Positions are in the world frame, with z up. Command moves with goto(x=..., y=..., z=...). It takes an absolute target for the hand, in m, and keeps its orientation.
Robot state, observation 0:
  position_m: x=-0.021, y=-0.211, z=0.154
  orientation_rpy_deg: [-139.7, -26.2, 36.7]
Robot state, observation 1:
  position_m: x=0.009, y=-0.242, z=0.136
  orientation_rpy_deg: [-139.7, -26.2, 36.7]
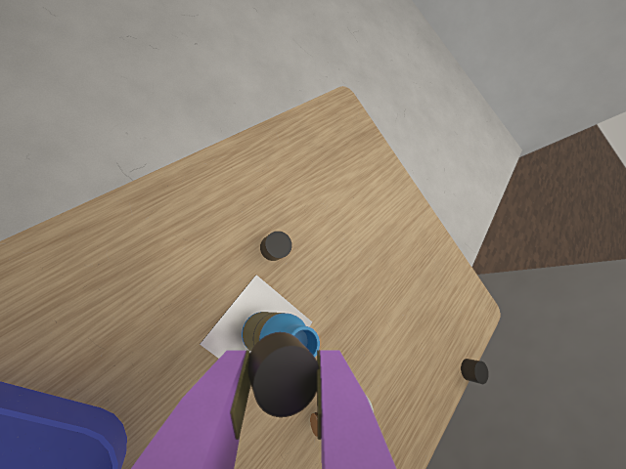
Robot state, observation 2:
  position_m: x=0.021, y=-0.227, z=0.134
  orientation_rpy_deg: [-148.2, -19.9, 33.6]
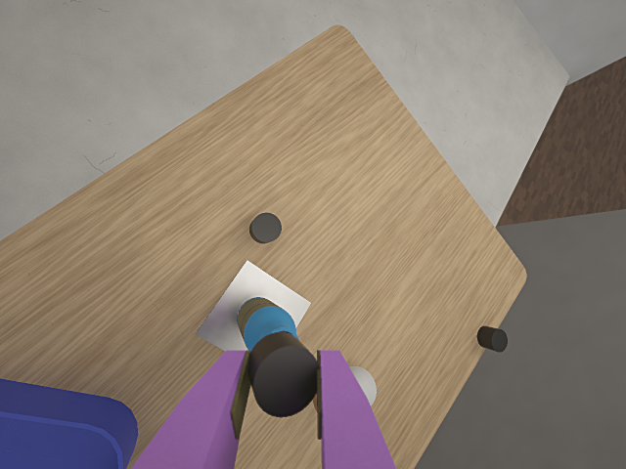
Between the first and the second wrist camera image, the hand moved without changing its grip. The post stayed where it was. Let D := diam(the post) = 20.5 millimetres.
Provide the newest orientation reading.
[-148.2, -19.9, 33.6]
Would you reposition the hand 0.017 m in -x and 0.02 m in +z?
goto(x=0.004, y=-0.227, z=0.154)
